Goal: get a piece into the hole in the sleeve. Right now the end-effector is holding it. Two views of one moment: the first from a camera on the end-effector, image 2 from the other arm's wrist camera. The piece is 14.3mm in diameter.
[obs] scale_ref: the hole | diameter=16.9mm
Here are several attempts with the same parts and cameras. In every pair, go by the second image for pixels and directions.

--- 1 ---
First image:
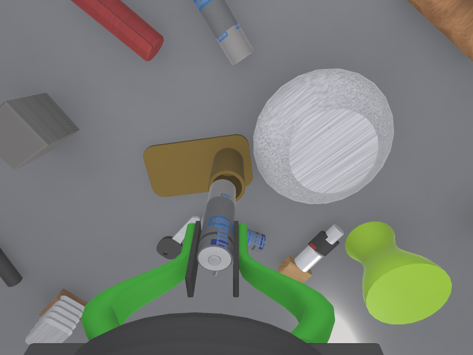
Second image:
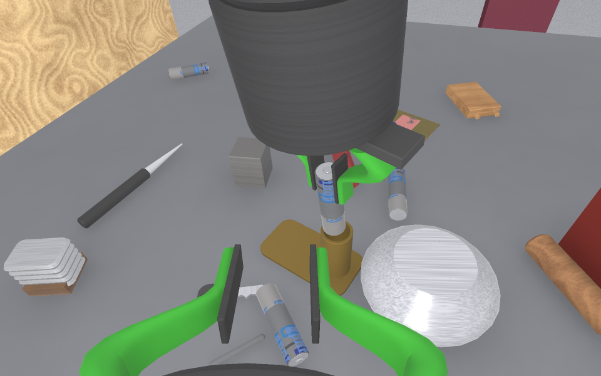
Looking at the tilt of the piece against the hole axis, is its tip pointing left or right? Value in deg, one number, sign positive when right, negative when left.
+5

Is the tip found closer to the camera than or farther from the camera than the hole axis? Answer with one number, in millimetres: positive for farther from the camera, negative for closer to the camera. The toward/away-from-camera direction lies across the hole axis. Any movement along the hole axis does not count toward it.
+1.1

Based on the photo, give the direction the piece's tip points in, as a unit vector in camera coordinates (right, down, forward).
[0.13, 0.67, 0.73]

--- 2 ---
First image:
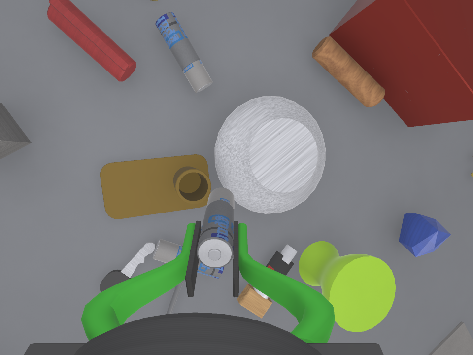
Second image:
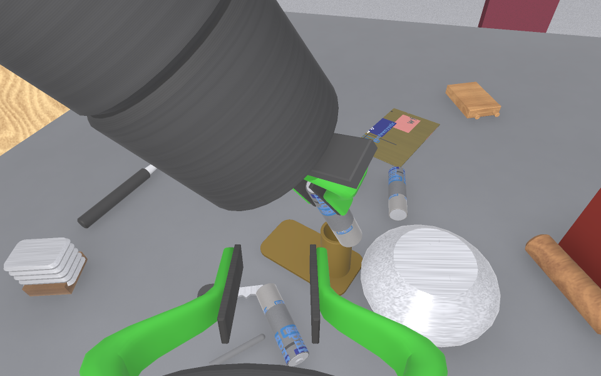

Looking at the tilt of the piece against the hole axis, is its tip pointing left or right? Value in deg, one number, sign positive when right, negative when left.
+21

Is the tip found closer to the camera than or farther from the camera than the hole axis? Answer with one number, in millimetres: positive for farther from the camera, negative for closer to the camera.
-12.9

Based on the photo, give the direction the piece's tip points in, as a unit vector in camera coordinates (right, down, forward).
[0.41, 0.62, 0.67]
